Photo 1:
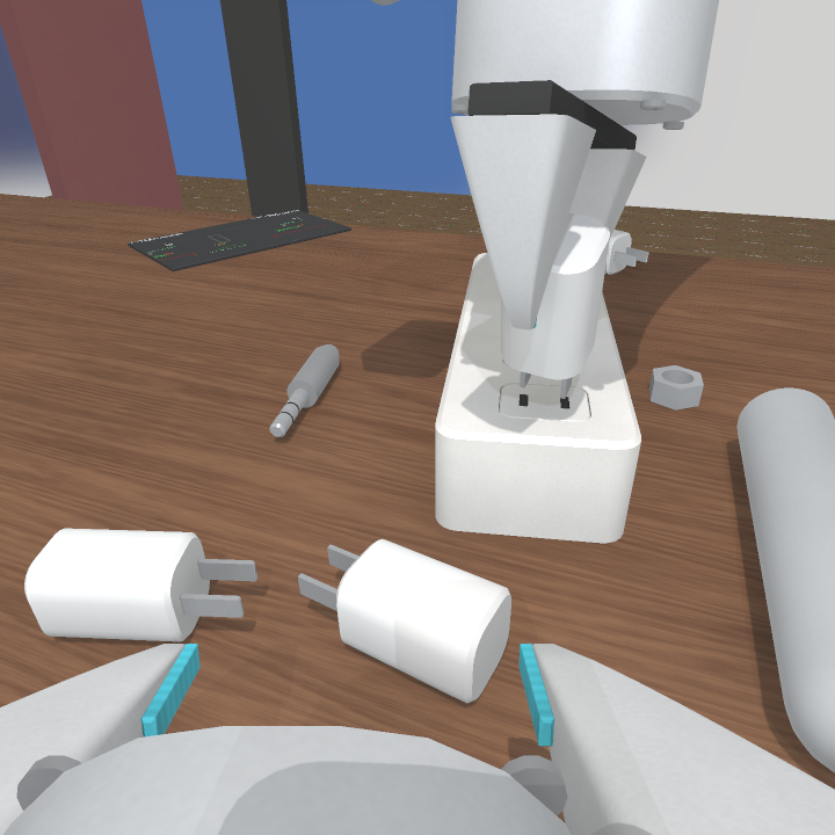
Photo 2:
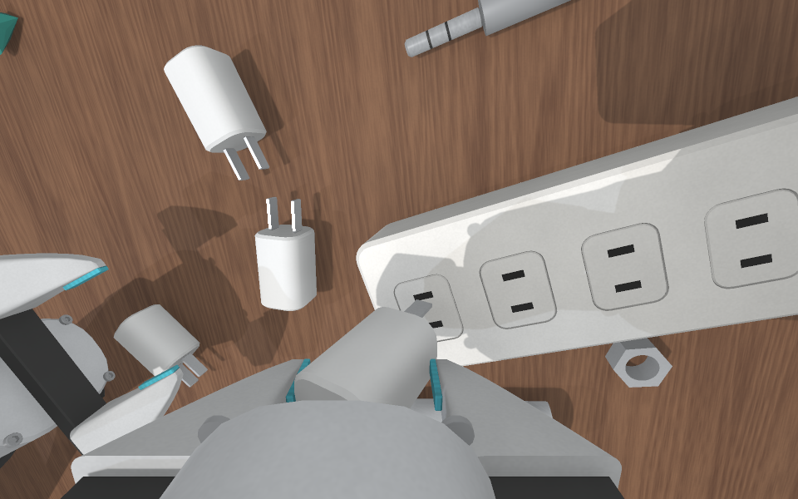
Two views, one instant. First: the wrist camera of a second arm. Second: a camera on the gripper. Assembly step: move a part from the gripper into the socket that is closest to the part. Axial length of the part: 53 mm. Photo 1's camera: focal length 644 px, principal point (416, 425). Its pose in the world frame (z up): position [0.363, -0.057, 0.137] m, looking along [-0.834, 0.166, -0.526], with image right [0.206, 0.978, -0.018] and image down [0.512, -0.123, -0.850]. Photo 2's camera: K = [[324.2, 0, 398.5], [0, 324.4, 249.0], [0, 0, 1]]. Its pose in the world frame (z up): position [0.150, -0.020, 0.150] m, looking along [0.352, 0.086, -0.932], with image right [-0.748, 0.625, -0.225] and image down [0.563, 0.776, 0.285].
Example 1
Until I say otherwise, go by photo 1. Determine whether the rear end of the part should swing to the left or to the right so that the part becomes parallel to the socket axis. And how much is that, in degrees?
1.1 degrees right
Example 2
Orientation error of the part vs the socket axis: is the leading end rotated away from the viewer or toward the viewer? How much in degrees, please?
17.7 degrees away
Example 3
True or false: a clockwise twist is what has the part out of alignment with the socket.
True
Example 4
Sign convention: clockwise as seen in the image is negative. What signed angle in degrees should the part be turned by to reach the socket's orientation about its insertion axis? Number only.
19.3
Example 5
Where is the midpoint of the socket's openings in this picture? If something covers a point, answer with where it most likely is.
(544, 401)
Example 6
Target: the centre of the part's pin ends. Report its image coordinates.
(545, 386)
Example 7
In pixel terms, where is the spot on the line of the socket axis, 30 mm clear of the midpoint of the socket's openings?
(553, 310)
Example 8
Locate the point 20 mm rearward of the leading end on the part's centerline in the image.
(549, 337)
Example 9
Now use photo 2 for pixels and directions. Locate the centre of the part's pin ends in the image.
(424, 317)
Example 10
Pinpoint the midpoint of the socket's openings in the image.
(428, 310)
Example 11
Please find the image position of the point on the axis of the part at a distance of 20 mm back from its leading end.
(397, 347)
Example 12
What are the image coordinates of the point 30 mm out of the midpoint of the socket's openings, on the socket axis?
(414, 356)
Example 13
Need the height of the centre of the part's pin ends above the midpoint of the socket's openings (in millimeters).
5.4
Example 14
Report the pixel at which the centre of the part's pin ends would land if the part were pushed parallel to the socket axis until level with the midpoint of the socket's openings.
(426, 311)
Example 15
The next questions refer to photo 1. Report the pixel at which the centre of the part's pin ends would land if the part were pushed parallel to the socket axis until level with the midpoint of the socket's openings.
(544, 402)
